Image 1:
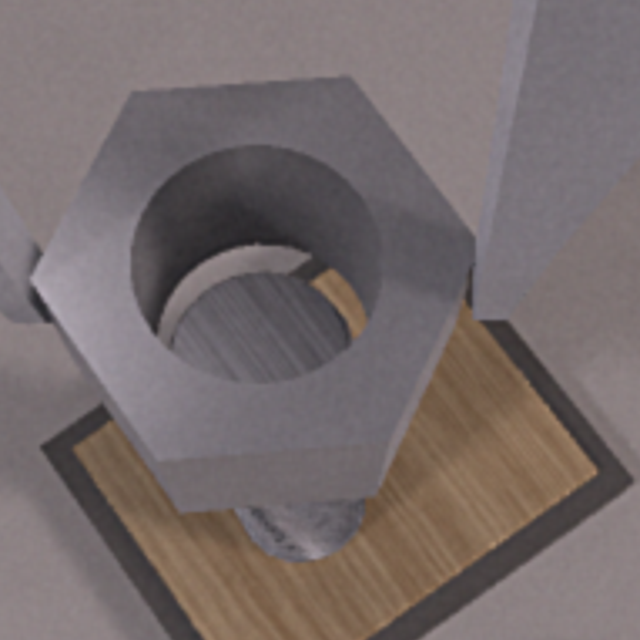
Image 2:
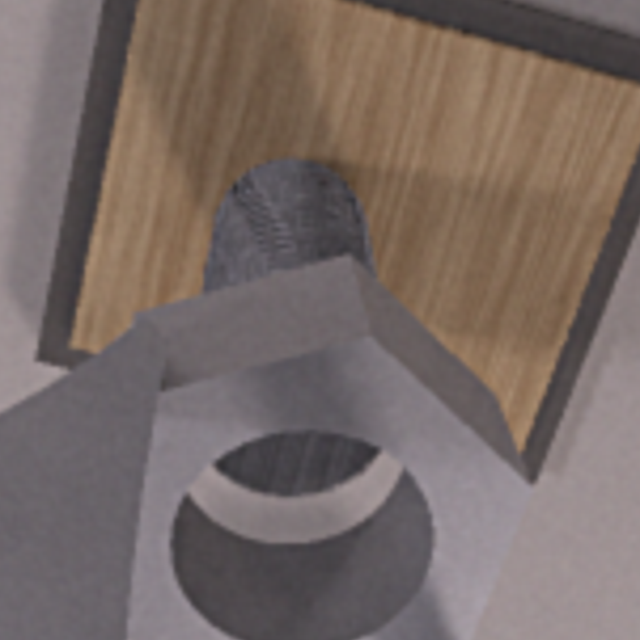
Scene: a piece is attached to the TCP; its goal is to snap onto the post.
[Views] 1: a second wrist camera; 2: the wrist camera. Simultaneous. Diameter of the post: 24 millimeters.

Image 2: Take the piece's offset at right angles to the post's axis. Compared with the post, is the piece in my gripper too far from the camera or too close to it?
It's too far from the camera.
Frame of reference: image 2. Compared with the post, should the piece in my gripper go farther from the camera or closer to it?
It should go closer to the camera.
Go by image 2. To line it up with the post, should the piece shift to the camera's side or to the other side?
the camera's side
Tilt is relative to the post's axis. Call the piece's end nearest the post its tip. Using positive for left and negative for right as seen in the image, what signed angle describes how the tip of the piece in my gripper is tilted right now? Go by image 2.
3°
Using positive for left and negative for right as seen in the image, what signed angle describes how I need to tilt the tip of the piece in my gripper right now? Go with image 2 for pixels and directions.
-3°
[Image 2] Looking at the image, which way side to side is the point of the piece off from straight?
Left
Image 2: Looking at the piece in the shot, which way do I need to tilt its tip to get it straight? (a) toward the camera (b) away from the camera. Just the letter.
b
